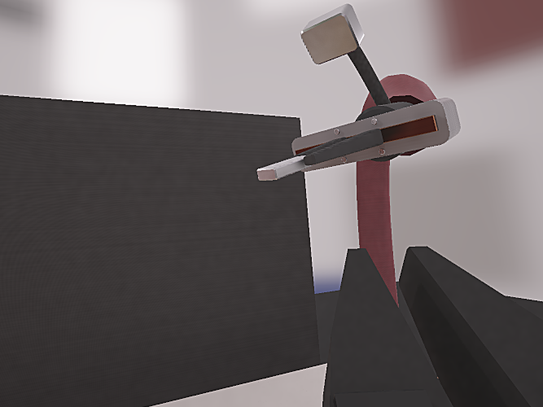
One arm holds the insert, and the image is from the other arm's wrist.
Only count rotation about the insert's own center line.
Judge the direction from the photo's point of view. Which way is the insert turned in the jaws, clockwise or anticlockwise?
clockwise
